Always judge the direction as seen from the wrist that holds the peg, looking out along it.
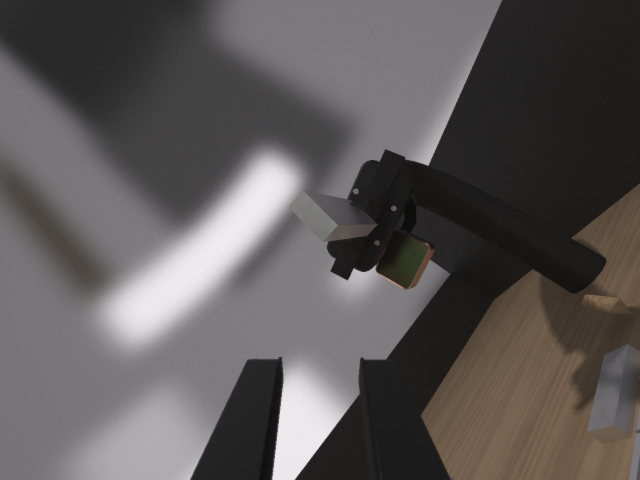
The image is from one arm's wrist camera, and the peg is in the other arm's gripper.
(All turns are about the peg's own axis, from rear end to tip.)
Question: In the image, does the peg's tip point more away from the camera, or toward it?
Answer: toward

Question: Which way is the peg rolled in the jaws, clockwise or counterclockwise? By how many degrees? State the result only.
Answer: counterclockwise, 18°

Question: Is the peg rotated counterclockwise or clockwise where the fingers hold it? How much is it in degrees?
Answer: counterclockwise, 18°
